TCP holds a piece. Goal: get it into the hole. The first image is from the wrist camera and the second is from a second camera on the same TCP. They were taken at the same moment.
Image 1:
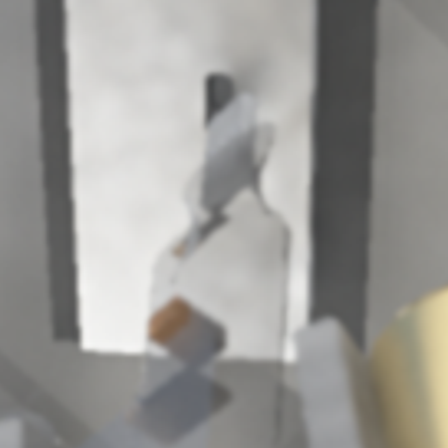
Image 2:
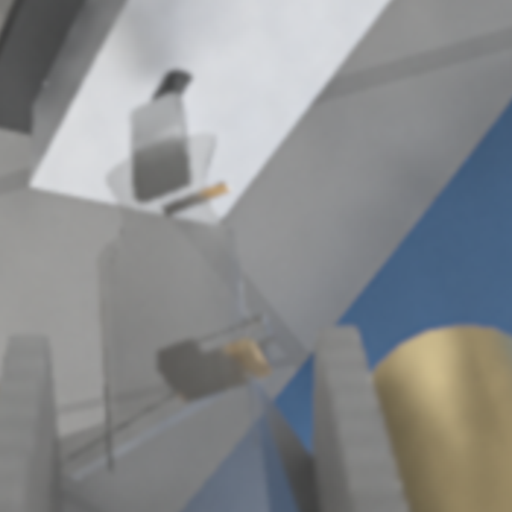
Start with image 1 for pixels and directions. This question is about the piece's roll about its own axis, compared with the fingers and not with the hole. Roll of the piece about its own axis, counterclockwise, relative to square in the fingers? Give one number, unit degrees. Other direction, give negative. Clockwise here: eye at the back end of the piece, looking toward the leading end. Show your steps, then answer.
Across its leading end, its midline runs from (224, 107) to (241, 120)
Square in the fingers, that would run from (228, 105) to (237, 122)
So it's rolled about 25° counterclockwise
Answer: 25

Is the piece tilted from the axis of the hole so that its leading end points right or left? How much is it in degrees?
6° left

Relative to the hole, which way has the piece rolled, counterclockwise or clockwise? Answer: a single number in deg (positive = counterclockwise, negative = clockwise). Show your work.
Across its leading end, its midline runs from (224, 107) to (241, 120)
Matched to the hole, that would run from (221, 114) to (243, 114)
So it's rolled about 43° clockwise
Answer: -43

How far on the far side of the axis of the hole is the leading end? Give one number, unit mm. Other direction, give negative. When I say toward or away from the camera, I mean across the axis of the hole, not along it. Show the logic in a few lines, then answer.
Image 1: leading end at (232, 114), hole at (218, 104)
Image 2: leading end at (156, 107), hole at (171, 89)
Let g be the gap along the axis, d the offset away from image 1's camera, and s the offset to the right in image 1
s ≈ 1.2 mm
In image 1 it looks 0.4 mm out along the axis: 0.36 g + 0.93 d - 0.02 s = 0.4
In image 2 it looks 1.3 mm out along the axis: 0.77 g - 0.5 d - 0.4 s = 1.3
Solving: g = 2.1 mm, d = -0.4 mm
Answer: -0.4

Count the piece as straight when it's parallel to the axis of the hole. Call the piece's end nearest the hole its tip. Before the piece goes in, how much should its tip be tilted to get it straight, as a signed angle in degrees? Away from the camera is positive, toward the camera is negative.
+12°
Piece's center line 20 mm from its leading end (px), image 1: (217, 300)
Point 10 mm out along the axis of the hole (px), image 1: (202, 156)
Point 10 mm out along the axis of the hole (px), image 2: (173, 196)
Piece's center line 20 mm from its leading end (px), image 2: (170, 301)
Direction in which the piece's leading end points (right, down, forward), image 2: [-0.06, -0.65, 0.76]
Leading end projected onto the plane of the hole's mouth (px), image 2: (156, 86)
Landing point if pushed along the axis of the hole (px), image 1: (235, 104)

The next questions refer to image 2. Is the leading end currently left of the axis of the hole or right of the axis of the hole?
Left

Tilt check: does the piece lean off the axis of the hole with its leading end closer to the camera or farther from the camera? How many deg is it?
13° farther

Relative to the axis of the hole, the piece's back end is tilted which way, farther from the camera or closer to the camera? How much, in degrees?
13° closer
